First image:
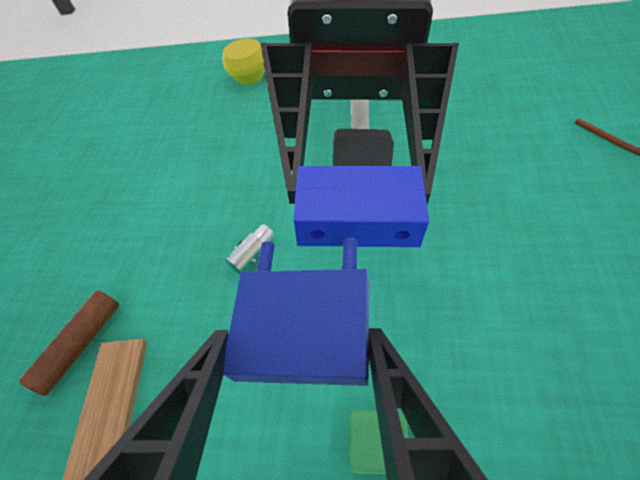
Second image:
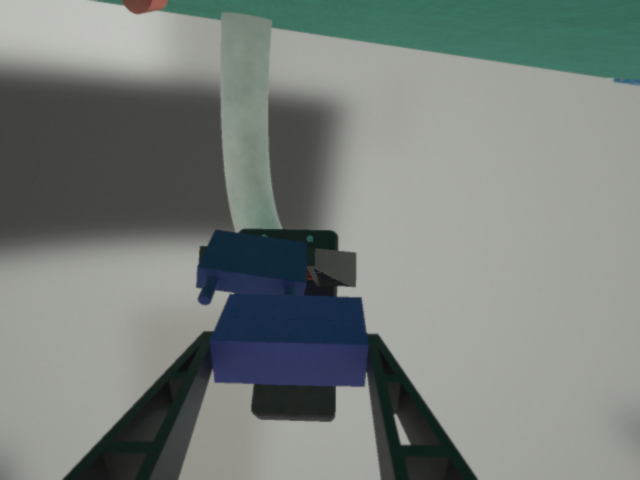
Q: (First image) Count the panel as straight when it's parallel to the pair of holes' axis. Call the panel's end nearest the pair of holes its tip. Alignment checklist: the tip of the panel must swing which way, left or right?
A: left
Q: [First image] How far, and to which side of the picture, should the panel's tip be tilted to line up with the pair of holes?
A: 2° to the left
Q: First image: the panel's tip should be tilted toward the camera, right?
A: no
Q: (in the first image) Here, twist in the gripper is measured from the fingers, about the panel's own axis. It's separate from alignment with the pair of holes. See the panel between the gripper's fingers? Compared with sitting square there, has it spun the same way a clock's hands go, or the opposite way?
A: It has spun the opposite way to a clock's hands, by 10°.
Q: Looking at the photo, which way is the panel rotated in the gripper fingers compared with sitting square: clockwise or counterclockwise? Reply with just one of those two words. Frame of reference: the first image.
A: counterclockwise
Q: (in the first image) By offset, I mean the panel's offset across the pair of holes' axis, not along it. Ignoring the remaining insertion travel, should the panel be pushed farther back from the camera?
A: No.
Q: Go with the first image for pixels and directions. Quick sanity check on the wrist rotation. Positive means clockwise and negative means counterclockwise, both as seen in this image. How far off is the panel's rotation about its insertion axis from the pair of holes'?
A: -9°
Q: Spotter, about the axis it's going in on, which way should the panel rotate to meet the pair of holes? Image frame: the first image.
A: Clockwise
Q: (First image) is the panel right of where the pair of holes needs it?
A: no
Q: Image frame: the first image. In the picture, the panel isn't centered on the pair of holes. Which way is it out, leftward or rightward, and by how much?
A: Leftward, 19.8 mm
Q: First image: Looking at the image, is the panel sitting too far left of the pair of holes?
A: Yes
